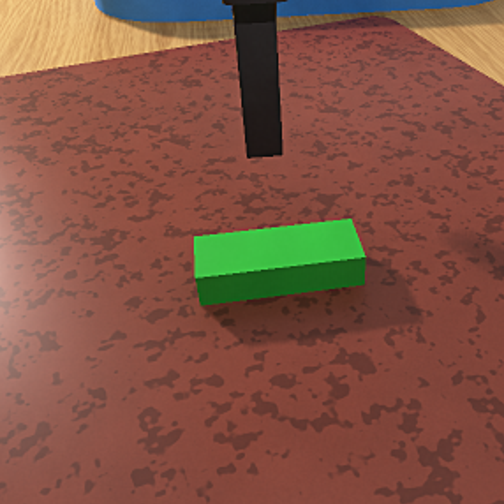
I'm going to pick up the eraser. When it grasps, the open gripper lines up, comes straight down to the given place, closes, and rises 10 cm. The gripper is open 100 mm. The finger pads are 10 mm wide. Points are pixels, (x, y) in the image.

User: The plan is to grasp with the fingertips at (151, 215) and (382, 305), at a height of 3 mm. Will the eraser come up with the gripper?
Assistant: Yes
